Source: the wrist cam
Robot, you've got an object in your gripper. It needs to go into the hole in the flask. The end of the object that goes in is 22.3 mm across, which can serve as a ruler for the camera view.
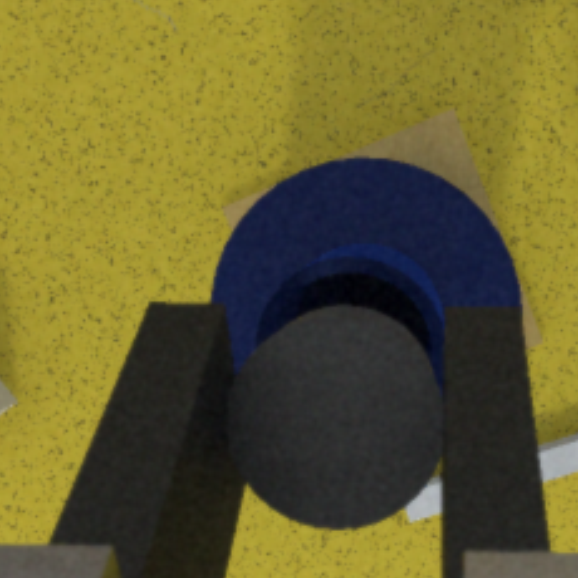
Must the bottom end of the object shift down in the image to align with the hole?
No

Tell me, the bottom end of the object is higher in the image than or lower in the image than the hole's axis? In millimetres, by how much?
Lower, 2 mm
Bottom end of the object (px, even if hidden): (353,372)
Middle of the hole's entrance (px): (351,354)
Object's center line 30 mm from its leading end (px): (336,424)
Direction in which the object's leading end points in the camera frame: [0.00, -0.23, 0.97]

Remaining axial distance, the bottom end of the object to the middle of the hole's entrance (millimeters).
Hard to tell when looking along the axis: about 0 to 10 mm. A side view would help.
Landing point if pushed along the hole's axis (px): (356,365)
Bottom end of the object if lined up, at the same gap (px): (348,360)
